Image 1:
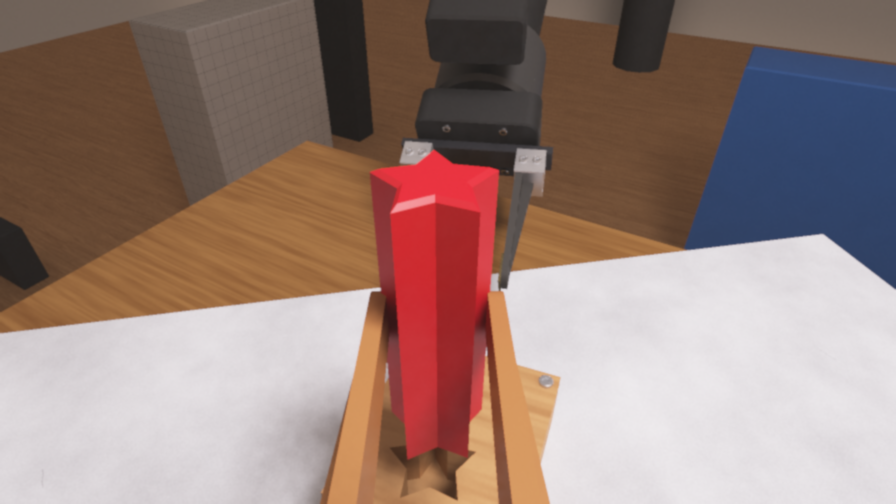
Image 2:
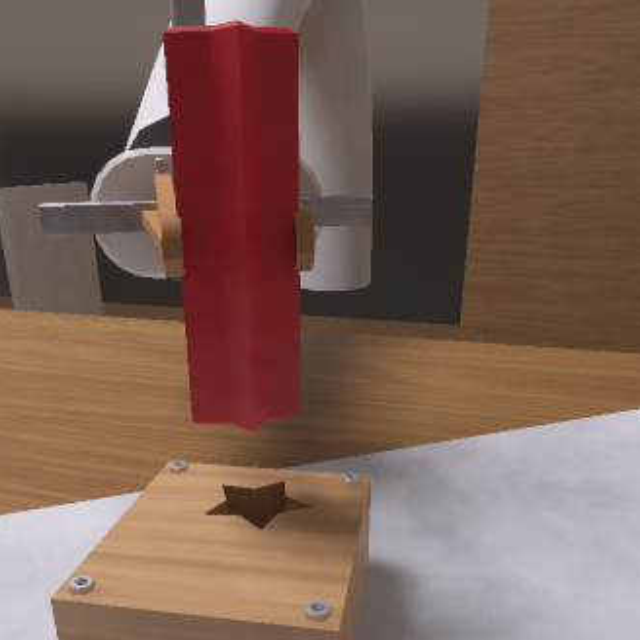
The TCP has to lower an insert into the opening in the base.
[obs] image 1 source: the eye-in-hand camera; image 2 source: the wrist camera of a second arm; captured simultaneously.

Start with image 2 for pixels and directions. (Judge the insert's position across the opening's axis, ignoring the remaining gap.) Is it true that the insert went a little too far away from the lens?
Yes

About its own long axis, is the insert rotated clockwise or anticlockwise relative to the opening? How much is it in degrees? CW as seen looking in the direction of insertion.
anticlockwise, 5°

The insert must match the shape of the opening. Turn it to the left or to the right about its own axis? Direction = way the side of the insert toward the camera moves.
left

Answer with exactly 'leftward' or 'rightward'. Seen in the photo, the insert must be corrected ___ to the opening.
rightward

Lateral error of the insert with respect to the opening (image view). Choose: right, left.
Left
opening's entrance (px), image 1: (431,462)
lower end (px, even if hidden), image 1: (437,425)
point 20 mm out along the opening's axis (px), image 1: (430,430)
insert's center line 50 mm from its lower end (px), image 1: (436,317)
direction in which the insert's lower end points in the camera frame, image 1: [0.00, 0.80, 0.60]
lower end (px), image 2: (244,415)
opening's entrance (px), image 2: (256,502)
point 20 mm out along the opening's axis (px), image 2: (254,440)
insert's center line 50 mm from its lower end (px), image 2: (237,232)
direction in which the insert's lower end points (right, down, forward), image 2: [0.02, 0.91, 0.42]
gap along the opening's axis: 27 mm
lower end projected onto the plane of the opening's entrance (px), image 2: (248,499)
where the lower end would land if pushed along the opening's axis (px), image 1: (437,469)
